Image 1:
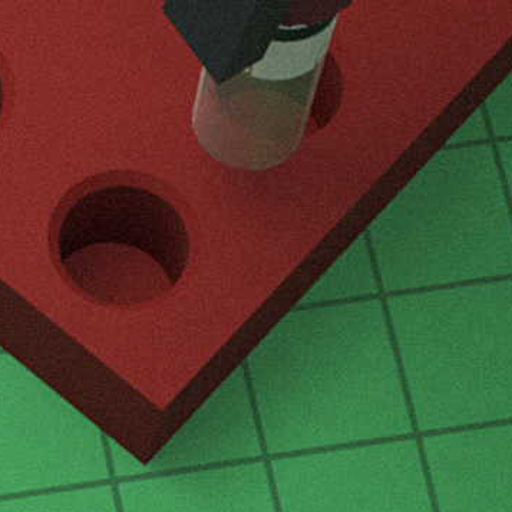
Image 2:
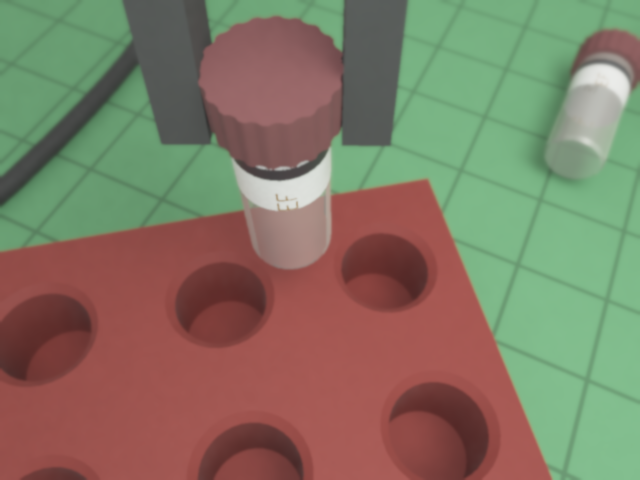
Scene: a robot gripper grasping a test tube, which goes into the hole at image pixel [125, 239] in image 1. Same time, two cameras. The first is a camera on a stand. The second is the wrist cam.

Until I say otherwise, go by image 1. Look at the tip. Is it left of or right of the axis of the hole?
Right

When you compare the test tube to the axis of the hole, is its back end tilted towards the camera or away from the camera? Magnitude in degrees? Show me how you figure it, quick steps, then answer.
Tip at [246, 126]
10 mm back along its center line: [258, 81]
If it were straight, that would be at [258, 87]
The difference has a component of 6.0 px away from the camera
At about 7.01 px/mm, that's 6.0 / 7.01 = 0.9 mm
Its back end leans asin(0.9 / 10) = 5° that way, so its tip points towards the camera
Answer: Away, 5 deg

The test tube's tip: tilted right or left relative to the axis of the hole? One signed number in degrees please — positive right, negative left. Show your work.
Tip at [246, 126]
10 mm back along its center line: [258, 81]
If it were straight, that would be at [258, 87]
The difference has a component of 1.8 px left
At about 8.01 px/mm, that's 1.8 / 8.01 = 0.2 mm
Its back end leans asin(0.2 / 10) = 1° that way, so its tip points right
Answer: 1

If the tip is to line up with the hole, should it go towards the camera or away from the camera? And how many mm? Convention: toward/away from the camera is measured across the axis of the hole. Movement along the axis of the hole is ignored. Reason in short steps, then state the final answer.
Image 1: tip at [246, 126], hole at [125, 239]
Image 2: tip at [291, 235], hole at [385, 265]
Let g be the gap along the axis, d the offset away from image 1's camera, and s the offset to the right in image 1
s ≈ 11.5 mm
In image 1 it looks 17.5 mm out along the axis: 0.45 g + 0.89 d - 0.03 s = 17.5
In image 2 it looks 1.2 mm out along the axis: 0.52 g - 0.7 d + 0.49 s = 1.2
Solving: g = 11.0 mm, d = 14.5 mm
Answer: Towards, 14.5 mm
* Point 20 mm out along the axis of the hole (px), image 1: [141, 167]
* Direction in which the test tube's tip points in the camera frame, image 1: [-0.02, 0.42, 0.91]
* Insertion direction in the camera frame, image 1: [-0.02, 0.34, 0.94]
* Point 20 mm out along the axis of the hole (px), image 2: [399, 206]
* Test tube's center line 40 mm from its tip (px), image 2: [272, 81]
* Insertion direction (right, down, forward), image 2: [-0.04, 0.54, 0.84]
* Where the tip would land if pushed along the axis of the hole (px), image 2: [291, 266]
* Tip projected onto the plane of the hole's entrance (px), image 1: [235, 165]
